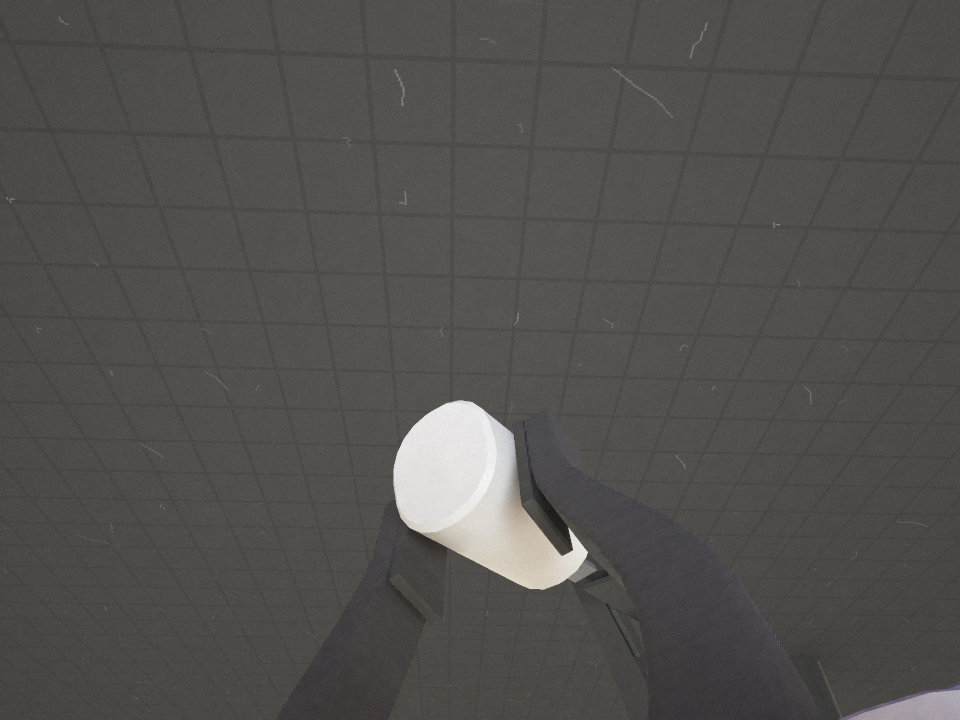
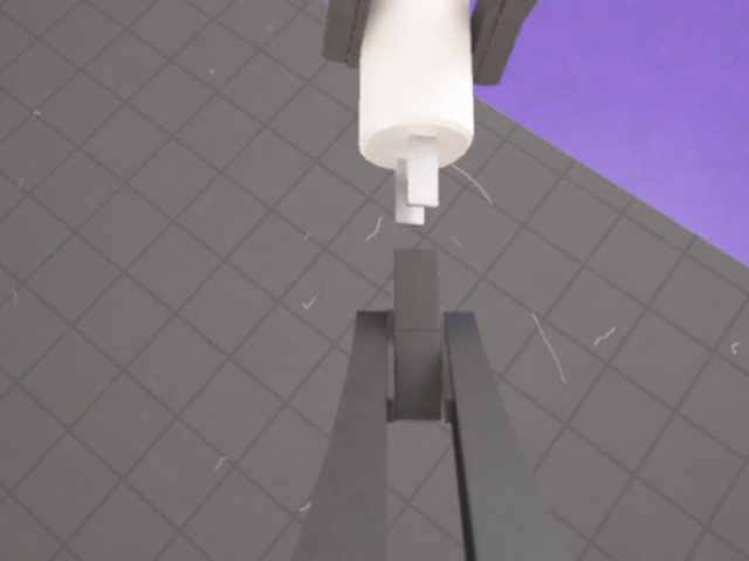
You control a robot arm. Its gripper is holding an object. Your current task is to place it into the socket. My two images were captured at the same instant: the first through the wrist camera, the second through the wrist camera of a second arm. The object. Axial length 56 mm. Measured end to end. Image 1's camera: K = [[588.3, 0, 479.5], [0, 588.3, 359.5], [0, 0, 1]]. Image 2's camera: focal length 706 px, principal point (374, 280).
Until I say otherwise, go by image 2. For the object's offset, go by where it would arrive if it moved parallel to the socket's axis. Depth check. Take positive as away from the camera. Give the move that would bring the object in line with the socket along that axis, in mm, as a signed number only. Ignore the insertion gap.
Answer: +2.7

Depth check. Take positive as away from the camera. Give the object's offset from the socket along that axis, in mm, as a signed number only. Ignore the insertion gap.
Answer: -2.7
